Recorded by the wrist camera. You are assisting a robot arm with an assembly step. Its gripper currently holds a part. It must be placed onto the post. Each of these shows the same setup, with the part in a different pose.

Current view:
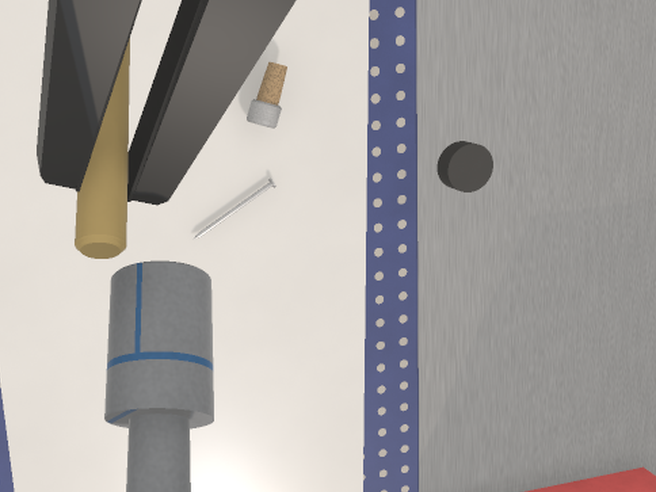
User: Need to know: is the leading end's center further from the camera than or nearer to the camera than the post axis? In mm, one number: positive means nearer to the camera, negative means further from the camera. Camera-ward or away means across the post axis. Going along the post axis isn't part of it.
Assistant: -8.6

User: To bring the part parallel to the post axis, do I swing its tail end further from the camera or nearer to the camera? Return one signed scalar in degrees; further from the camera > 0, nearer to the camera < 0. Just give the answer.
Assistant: -0.3

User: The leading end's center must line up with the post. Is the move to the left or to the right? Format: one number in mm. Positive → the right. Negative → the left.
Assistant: -9.2

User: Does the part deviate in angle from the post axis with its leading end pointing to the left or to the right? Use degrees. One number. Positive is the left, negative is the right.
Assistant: -1.0

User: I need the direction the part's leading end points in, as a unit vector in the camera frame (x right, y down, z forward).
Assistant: [0.01, -0.90, 0.44]

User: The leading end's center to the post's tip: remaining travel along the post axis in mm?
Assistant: 1.0 mm

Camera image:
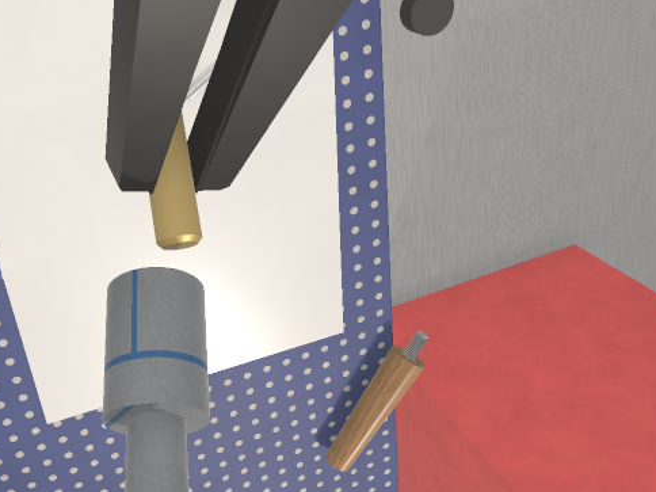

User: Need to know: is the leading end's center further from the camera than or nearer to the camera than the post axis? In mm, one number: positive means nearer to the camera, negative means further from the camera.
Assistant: -1.1

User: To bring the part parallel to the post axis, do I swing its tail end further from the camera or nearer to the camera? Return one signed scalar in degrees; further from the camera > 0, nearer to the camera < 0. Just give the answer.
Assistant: 19.7

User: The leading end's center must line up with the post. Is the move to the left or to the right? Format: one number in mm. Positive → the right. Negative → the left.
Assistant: 5.0

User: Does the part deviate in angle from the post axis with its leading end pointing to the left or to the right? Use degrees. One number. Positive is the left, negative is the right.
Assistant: -6.7

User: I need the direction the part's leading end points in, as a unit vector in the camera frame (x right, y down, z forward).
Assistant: [-0.01, -0.84, 0.54]

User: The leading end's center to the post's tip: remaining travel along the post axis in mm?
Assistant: 6.4 mm
